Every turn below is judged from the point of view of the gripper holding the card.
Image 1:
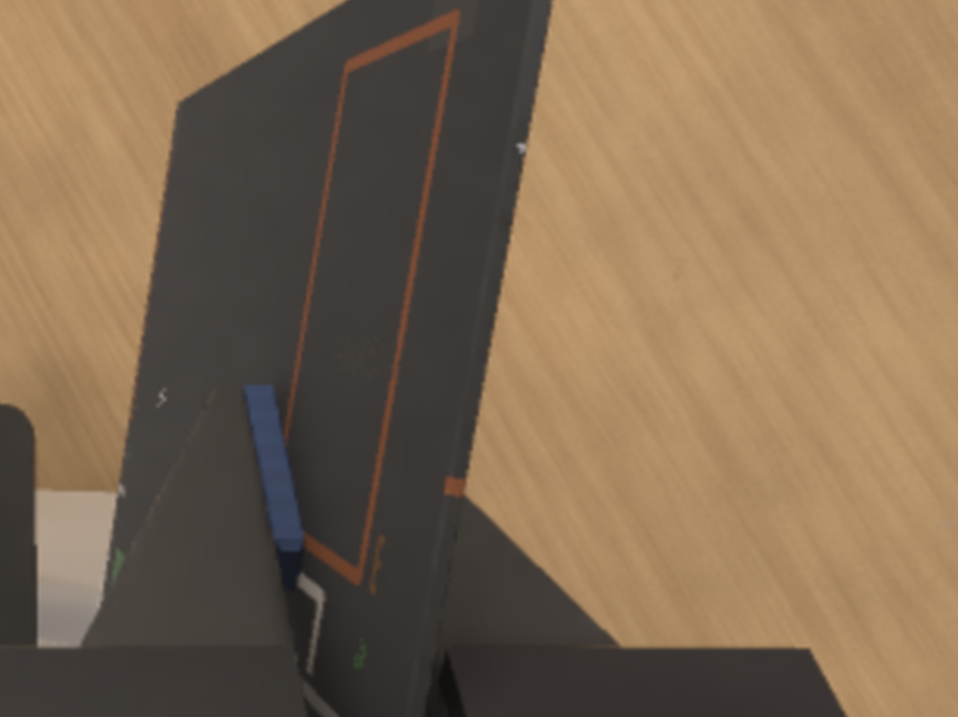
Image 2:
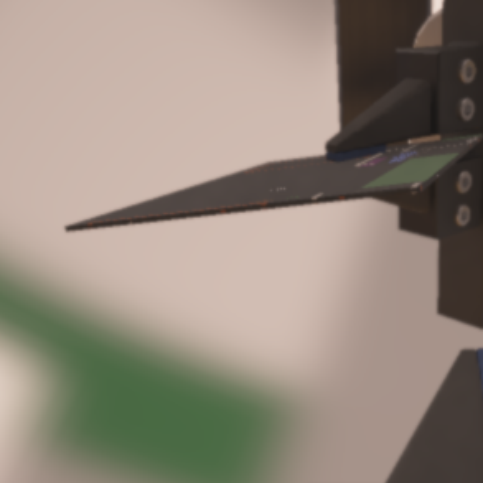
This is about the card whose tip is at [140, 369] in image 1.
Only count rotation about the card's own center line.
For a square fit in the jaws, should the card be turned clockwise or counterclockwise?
counterclockwise
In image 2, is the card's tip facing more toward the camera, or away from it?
toward
